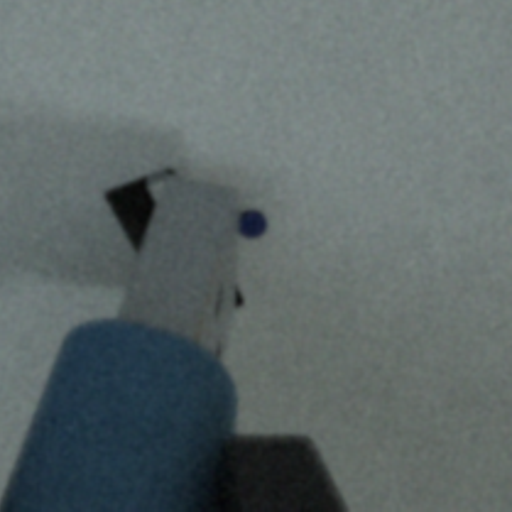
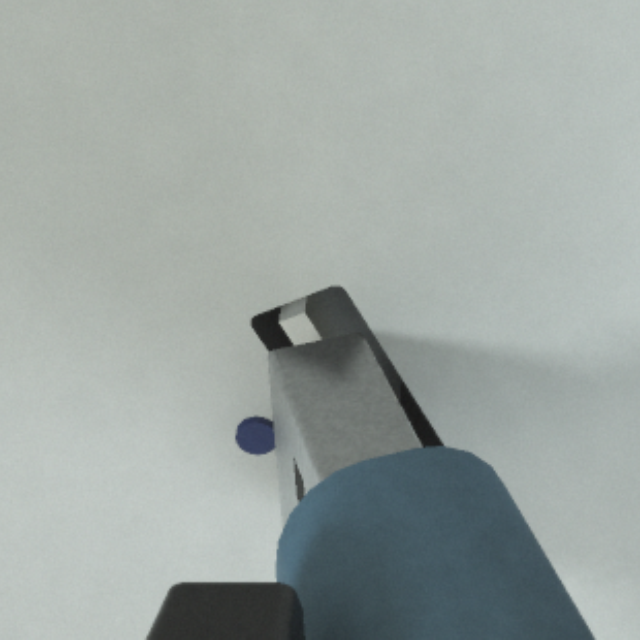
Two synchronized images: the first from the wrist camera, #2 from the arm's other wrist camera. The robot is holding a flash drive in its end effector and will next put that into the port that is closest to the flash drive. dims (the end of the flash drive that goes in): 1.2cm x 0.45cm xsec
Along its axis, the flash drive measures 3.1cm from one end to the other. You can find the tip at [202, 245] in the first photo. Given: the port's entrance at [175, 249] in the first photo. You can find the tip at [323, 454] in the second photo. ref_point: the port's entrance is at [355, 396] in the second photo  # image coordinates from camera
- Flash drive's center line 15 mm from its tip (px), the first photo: [136, 465]
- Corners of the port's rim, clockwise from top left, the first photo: [101, 192], [171, 165], [247, 304], [179, 327]
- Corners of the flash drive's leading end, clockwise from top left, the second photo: [265, 348], [362, 328], [378, 554], [285, 577]
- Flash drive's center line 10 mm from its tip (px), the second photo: [383, 597]
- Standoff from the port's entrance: 1.8 mm
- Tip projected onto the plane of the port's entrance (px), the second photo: [326, 426]
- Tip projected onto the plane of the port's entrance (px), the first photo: [199, 227]
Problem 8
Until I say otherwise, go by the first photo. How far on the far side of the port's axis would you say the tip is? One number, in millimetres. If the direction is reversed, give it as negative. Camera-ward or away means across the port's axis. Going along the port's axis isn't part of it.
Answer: -1.6
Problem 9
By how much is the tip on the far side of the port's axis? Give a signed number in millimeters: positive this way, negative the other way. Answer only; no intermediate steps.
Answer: -1.6
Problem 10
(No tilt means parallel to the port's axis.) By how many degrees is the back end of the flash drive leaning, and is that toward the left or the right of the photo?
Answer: 20°, toward the left.
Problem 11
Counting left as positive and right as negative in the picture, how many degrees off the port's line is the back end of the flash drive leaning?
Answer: 20°
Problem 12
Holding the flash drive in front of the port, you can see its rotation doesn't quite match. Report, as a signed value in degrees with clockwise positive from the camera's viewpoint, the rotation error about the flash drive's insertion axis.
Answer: +25 degrees
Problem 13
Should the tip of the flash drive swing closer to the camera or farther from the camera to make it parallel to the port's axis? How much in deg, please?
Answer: Farther, 8°
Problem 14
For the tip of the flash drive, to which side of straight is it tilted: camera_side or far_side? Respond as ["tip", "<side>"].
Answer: ["tip", "camera_side"]
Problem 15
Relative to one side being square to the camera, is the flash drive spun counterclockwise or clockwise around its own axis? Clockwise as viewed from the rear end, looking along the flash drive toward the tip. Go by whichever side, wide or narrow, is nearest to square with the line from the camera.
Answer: Counterclockwise
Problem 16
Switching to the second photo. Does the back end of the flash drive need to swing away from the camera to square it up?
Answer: Yes
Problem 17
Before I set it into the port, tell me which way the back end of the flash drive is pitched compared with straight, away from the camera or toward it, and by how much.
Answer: Toward the camera by 13°
